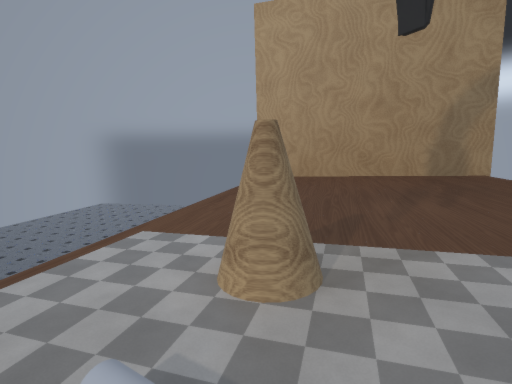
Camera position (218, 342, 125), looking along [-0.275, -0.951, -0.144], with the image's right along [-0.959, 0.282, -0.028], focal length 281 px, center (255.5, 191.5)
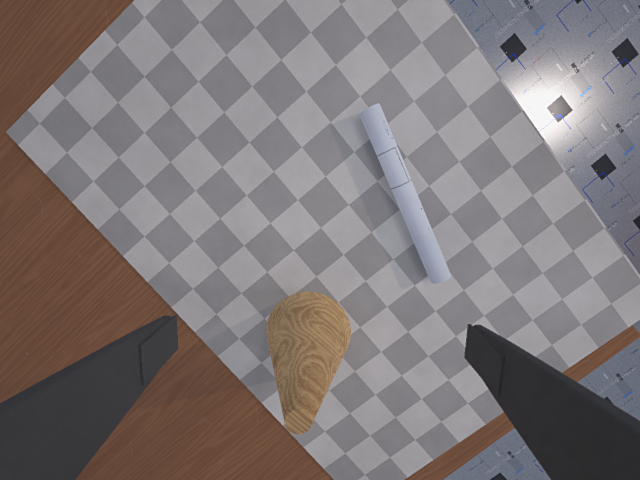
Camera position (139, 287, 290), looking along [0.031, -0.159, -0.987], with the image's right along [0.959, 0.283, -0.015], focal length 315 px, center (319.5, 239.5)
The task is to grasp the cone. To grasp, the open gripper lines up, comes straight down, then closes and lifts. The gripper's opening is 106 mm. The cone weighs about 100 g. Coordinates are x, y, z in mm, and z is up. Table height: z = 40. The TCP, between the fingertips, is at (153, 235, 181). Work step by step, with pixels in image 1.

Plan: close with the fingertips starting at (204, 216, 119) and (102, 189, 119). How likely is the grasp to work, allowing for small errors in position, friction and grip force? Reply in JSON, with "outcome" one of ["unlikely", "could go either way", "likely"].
Open fingertips: (206, 165) and (364, 156)
Their height above the table: 79 mm
Way in: clear.
Between the pads: nothing. They close 15 mm to the side of it.
Answer: {"outcome": "unlikely"}
